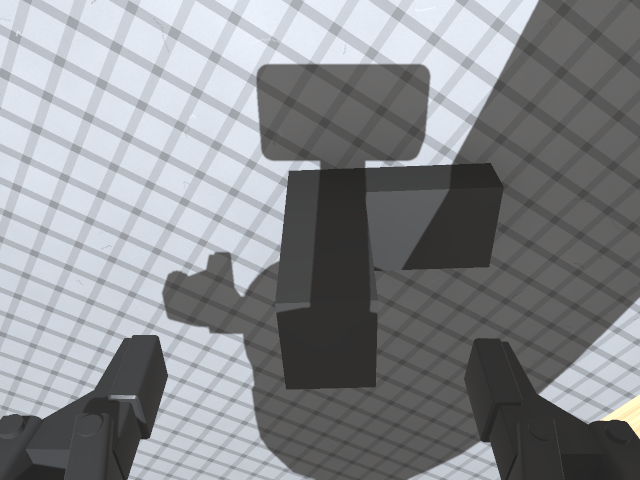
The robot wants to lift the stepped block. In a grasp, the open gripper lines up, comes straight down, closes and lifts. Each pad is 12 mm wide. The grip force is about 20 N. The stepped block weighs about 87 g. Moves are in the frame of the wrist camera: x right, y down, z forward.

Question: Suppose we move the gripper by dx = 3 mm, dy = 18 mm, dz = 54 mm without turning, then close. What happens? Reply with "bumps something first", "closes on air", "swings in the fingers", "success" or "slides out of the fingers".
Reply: closes on air

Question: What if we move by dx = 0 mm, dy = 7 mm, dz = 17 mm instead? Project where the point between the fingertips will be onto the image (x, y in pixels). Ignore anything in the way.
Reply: (317, 368)

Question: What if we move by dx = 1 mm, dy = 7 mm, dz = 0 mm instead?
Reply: (321, 388)
